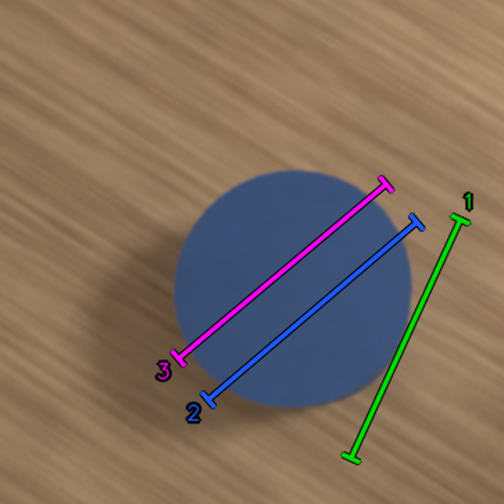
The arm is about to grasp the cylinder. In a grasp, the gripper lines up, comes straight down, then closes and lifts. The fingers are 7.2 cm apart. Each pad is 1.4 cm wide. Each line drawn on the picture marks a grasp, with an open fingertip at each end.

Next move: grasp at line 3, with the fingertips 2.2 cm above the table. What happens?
It's held firmly, and lifts cleanly.
